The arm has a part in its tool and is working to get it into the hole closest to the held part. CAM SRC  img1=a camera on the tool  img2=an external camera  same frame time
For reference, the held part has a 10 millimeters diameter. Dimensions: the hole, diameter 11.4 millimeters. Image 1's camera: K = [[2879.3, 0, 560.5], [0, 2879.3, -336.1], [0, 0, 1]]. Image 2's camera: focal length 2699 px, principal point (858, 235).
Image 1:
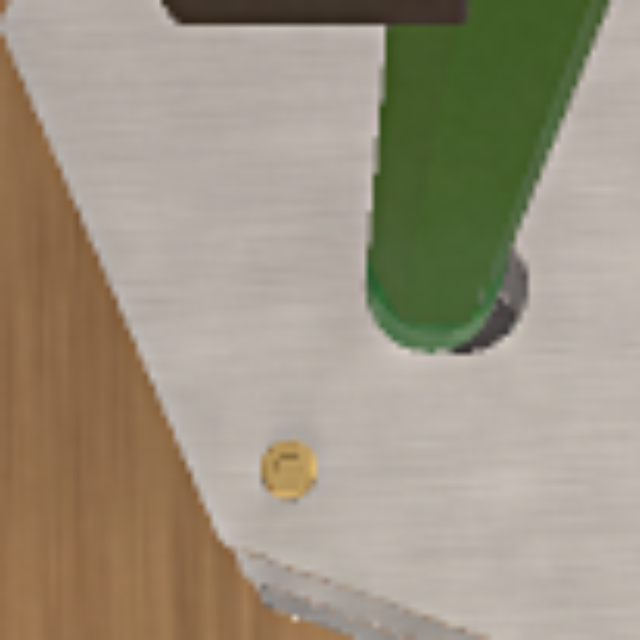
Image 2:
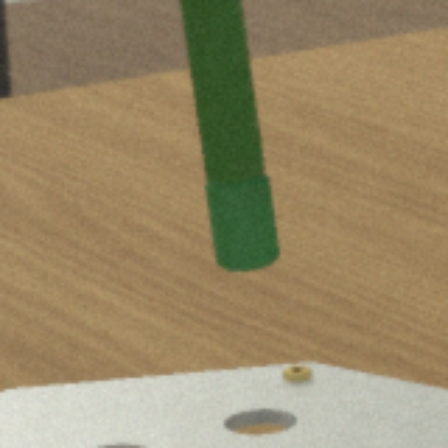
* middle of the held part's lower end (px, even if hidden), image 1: (430, 287)
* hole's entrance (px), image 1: (461, 285)
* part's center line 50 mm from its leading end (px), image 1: (457, 174)
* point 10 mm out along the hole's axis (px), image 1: (459, 259)
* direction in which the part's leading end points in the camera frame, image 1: [-0.08, 0.34, 0.94]
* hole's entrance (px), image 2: (260, 421)
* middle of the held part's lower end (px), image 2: (249, 264)
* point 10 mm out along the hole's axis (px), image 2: (257, 361)
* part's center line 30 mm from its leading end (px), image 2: (222, 77)
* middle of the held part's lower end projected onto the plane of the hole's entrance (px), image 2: (256, 409)
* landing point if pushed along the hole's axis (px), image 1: (438, 350)
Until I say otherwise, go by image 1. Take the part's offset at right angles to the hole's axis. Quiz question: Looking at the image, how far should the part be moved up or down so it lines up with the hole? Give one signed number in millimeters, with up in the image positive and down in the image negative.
+5.4 mm
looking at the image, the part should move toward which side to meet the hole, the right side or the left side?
the right side
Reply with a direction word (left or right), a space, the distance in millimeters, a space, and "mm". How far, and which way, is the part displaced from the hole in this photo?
left 1.8 mm
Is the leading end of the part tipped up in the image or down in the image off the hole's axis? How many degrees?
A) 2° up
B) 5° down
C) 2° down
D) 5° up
D
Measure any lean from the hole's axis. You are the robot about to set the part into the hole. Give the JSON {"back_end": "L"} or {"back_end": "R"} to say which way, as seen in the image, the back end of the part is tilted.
{"back_end": "R"}
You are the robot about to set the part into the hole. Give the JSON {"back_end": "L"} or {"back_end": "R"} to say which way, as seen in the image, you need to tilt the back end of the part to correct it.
{"back_end": "L"}
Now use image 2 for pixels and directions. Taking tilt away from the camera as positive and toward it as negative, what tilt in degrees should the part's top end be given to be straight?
-3°
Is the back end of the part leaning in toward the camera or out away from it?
away
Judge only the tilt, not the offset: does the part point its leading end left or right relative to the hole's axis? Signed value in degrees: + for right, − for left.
5
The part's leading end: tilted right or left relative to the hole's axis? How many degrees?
right, 5°
